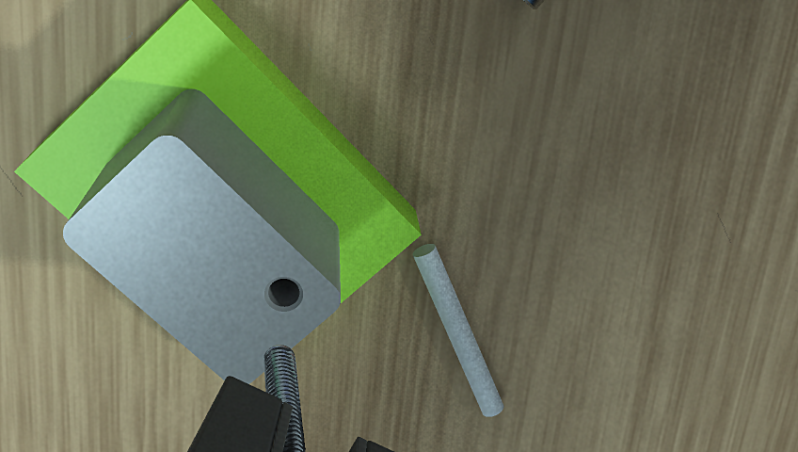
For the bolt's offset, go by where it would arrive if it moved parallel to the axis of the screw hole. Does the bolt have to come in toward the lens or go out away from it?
out
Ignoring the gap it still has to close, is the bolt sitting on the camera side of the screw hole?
Yes
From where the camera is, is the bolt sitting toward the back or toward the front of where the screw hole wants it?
front
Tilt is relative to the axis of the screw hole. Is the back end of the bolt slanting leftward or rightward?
It slants rightward.
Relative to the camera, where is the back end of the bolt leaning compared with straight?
Away from the camera
